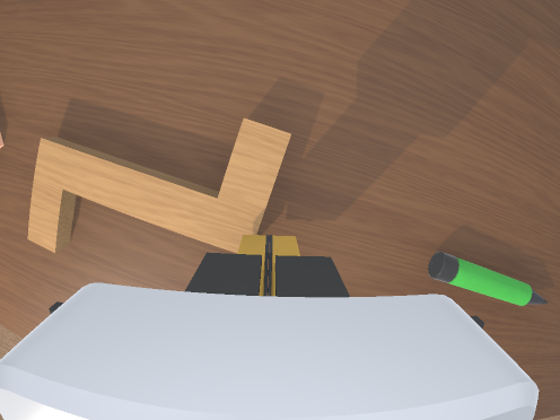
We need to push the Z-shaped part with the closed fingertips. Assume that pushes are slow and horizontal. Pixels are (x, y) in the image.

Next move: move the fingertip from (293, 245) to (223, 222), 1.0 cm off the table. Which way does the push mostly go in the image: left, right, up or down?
left

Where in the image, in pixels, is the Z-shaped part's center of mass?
(138, 190)

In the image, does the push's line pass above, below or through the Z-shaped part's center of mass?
Through it

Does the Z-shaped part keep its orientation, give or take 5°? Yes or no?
Yes
